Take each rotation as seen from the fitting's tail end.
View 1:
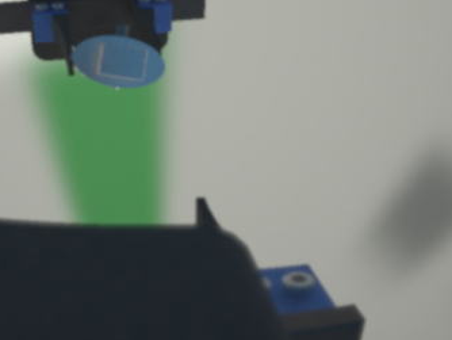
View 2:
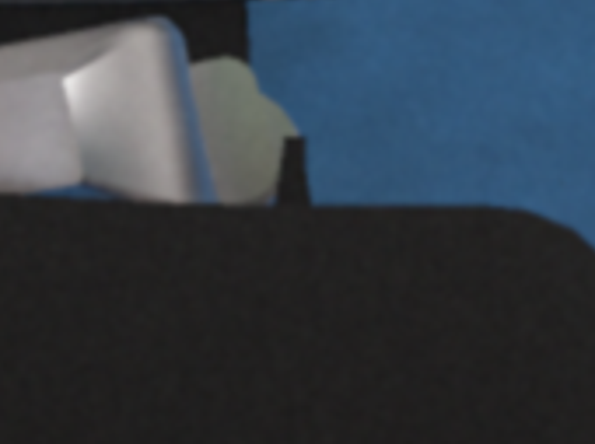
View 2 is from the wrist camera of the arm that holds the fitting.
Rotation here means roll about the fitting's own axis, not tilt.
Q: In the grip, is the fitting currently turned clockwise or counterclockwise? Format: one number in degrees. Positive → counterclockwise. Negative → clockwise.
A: 14
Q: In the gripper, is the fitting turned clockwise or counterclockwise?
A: counterclockwise
